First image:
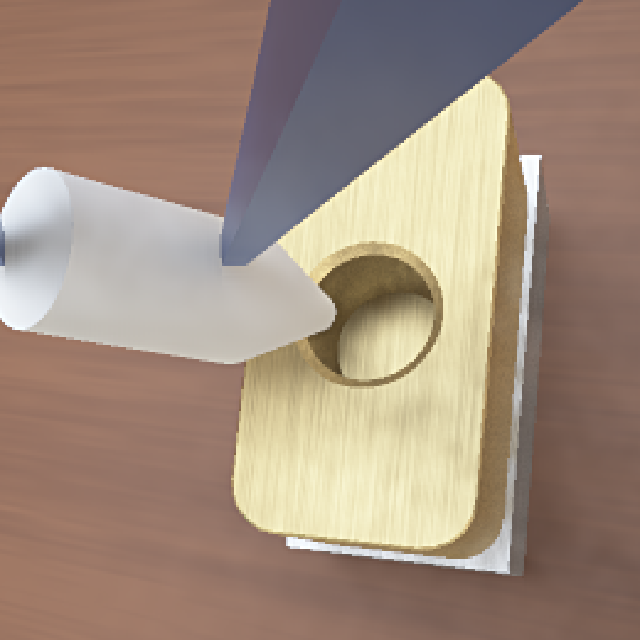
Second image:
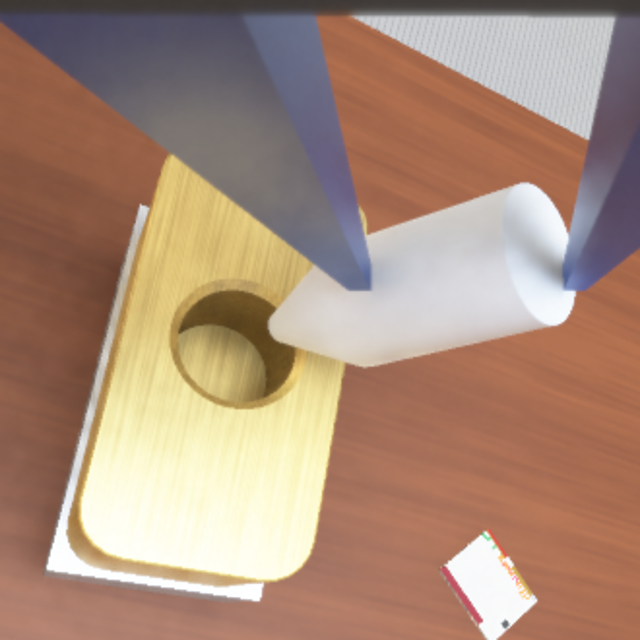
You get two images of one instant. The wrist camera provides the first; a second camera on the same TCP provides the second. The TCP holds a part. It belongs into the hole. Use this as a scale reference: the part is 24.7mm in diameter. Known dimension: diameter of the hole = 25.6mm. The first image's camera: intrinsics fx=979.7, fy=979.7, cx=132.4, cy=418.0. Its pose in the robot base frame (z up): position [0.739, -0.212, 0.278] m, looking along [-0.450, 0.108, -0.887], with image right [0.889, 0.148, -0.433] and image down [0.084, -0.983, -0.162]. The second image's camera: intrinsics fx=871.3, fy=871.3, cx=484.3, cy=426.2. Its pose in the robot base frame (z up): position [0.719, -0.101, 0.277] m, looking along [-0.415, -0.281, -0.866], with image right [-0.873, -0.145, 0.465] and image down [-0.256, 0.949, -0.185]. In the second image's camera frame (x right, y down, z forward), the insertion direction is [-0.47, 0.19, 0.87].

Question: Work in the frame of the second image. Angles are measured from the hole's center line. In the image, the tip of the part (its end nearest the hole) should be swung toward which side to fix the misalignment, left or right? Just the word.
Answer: right

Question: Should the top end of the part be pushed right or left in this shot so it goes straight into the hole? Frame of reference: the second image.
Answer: Left.

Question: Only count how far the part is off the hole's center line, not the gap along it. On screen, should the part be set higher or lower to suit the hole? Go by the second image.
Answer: lower

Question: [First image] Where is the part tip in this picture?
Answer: (323, 314)

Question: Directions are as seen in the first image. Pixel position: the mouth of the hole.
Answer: (365, 314)

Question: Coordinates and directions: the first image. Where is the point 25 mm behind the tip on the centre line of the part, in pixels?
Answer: (224, 292)

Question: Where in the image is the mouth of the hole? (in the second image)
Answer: (240, 343)

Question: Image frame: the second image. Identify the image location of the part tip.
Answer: (279, 327)

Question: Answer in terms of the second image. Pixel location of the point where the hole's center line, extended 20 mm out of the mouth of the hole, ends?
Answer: (263, 316)

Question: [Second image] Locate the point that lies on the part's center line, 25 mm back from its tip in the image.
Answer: (368, 302)

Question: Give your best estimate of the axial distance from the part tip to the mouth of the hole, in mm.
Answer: 9.3 mm

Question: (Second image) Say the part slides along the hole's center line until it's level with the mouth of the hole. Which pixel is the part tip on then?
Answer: (268, 339)

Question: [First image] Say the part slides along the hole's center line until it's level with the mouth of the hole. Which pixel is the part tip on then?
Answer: (335, 326)

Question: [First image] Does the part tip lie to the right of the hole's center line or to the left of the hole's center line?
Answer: left

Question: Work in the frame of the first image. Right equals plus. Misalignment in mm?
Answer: -6.0 mm
